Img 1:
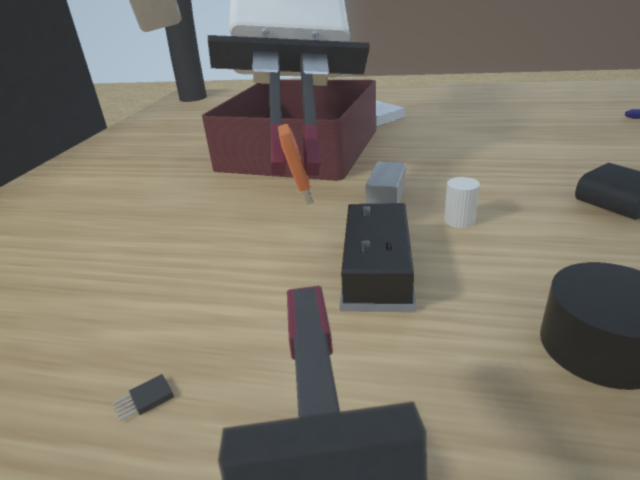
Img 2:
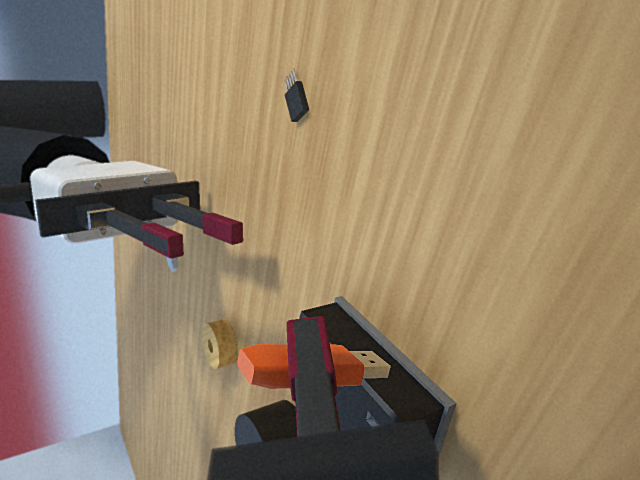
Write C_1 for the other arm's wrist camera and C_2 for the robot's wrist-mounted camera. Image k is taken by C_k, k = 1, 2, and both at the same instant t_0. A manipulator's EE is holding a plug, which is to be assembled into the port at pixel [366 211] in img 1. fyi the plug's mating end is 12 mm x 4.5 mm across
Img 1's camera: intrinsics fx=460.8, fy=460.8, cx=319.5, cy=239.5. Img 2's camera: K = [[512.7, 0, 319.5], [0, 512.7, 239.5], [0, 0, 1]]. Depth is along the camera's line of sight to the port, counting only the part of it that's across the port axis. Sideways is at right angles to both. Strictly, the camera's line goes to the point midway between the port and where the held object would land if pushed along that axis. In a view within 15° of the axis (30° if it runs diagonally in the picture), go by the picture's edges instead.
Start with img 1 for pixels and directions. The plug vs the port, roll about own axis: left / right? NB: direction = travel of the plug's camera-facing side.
Right
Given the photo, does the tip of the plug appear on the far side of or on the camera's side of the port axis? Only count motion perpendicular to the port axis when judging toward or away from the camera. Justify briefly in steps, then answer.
Img 1: tip at [309, 199], port at [366, 211]
Img 2: tip at [379, 364], port at [376, 426]
Let g be the gap along the axis, d the offset away from img 1's camera, and s the offset to the right in img 1
s ≈ -35.2 mm
In img 1 it looks 8.5 mm out along the axis: 0.88 g + 0.47 d + 0.03 s = 8.5
In img 2 it looks -9.3 mm out along the axis: 0.85 g - 0.33 d + 0.41 s = -9.3
Solving: g = 8.1 mm, d = 5.2 mm
Answer: Far side
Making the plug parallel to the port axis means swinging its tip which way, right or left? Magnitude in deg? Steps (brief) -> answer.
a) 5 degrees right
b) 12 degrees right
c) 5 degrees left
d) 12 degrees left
Tip at [309, 199]
30 mm back along its center line: [294, 158]
If it were straight, that would be at [305, 154]
The difference has a component of 10.7 px left
At about 1.68 px/mm, that's 10.7 / 1.68 = 6.4 mm
Its back end leans asin(6.4 / 30) = 12° that way, so its tip points right
Answer: d
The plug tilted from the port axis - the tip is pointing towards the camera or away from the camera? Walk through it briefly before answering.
Tip at [309, 199]
30 mm back along its center line: [294, 158]
If it were straight, that would be at [305, 154]
The difference has a component of 2.5 px towards the camera
At about 0.63 px/mm, that's 2.5 / 0.63 = 4.0 mm
Its back end leans asin(4.0 / 30) = 8° that way, so its tip points away from the camera
Answer: Away
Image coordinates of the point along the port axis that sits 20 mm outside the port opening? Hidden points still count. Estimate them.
[365, 182]
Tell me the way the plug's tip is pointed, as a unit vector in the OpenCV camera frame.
[0.28, 0.74, 0.61]
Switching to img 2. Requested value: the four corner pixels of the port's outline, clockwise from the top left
[367, 410], [387, 433], [384, 442], [365, 419]
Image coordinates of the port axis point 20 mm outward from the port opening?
[333, 444]
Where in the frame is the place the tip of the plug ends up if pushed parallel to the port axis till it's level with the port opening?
[397, 358]
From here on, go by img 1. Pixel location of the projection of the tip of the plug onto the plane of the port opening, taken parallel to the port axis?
[310, 210]
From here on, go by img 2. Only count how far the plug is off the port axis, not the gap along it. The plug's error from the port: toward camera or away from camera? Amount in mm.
Toward camera, 29.7 mm.
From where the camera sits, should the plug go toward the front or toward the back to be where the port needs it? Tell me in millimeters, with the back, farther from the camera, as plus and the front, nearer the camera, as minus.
+29.7 mm
